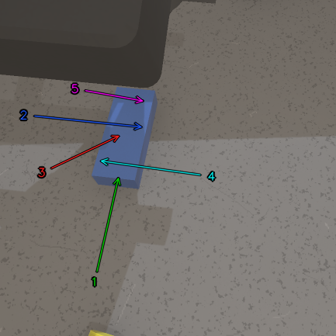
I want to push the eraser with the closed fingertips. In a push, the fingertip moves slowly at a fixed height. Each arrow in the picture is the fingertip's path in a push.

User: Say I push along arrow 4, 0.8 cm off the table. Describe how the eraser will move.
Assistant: It slides, and turns clockwise by about 45° (seen from above).
